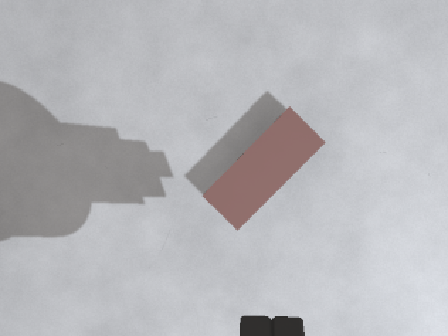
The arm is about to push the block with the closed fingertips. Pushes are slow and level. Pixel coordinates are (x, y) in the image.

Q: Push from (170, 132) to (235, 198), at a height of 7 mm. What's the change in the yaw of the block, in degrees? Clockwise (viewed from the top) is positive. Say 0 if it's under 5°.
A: -40
